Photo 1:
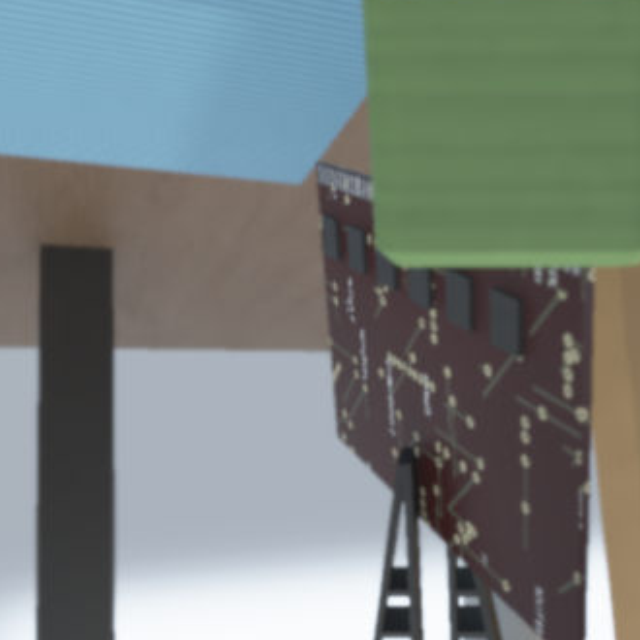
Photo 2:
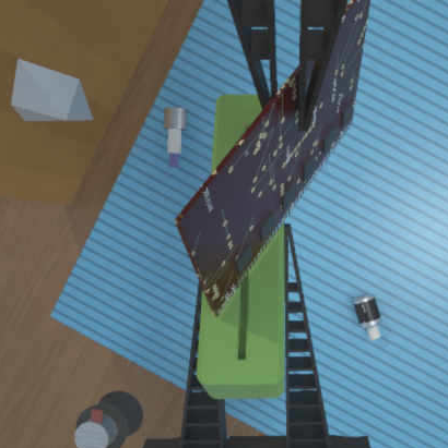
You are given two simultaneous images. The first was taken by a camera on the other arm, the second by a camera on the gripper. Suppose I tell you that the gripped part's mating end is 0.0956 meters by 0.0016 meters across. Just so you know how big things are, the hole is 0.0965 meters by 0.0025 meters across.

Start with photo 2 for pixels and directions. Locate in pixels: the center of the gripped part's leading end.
[289, 211]
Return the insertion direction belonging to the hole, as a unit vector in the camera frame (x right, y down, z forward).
[-0.01, 0.42, 0.91]
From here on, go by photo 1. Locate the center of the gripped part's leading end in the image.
[418, 191]
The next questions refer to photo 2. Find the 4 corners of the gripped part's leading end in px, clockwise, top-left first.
[345, 127], [348, 128], [221, 311], [217, 309]
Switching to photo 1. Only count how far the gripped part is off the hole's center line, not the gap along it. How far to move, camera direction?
7.5 mm toward the camera.
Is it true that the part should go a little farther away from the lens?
No
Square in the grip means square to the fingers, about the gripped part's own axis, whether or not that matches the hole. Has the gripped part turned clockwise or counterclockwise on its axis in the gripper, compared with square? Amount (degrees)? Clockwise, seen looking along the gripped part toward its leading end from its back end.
Clockwise, 31°
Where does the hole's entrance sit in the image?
[515, 183]
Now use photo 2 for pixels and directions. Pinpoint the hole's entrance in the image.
[246, 230]
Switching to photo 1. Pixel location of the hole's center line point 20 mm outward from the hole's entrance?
[515, 308]
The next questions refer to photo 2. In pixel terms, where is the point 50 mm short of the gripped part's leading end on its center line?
[287, 115]
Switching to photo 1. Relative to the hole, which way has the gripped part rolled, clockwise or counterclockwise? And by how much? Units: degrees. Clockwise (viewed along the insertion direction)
Clockwise, 31°
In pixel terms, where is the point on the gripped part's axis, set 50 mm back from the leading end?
[430, 469]
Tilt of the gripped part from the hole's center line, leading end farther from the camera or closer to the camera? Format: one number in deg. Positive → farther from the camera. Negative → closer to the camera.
0
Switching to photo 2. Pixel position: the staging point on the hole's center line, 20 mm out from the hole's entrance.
[241, 199]
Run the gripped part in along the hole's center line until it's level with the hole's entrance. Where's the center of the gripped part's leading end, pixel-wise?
[289, 214]
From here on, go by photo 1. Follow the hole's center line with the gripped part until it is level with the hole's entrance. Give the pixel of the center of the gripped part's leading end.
[418, 178]
